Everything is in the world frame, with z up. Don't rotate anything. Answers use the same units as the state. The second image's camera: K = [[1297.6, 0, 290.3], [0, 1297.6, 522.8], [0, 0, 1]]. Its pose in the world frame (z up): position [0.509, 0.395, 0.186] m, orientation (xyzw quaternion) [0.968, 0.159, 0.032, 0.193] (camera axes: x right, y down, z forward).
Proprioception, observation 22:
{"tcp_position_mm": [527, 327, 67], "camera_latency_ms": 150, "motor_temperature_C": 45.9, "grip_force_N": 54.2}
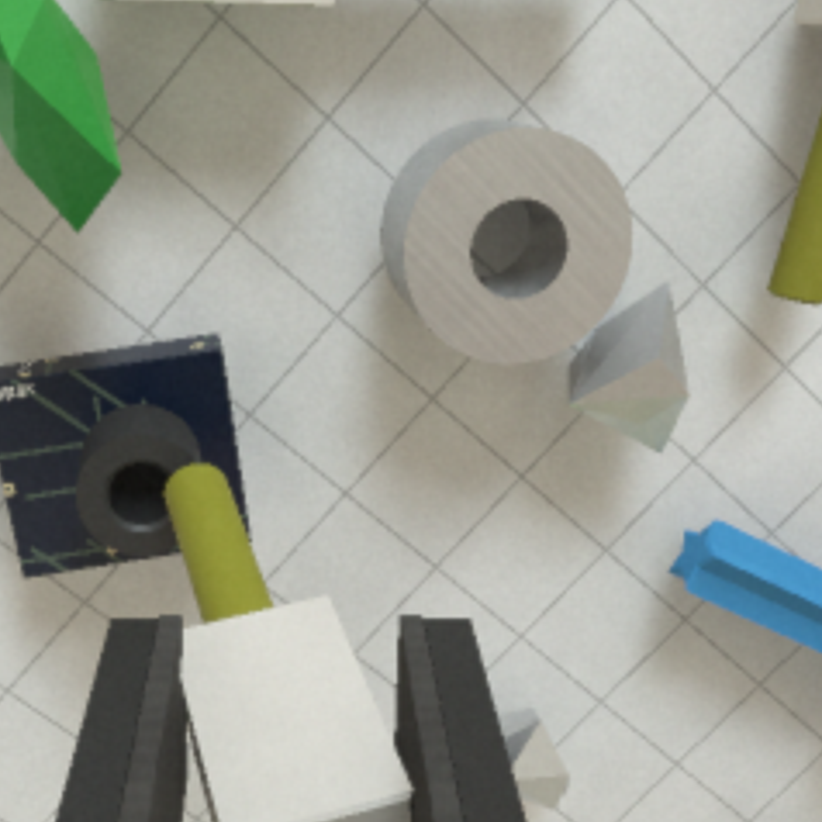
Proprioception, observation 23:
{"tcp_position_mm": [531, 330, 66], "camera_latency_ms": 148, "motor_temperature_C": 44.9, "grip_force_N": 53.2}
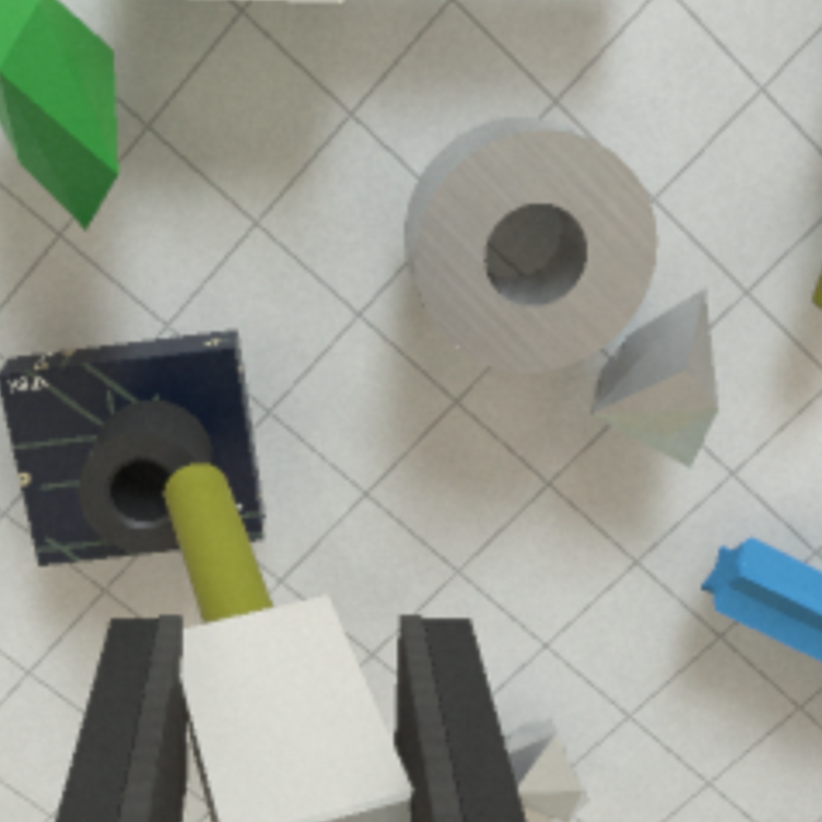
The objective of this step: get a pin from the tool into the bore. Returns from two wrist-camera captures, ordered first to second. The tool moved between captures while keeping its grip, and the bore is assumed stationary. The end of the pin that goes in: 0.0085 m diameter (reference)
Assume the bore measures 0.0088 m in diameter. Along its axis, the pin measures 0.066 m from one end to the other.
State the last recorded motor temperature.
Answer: 44.9 C
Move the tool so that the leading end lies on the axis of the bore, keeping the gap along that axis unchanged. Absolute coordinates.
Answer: [525, 327, 66]
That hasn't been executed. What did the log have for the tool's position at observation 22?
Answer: [527, 327, 67]
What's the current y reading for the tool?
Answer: 330
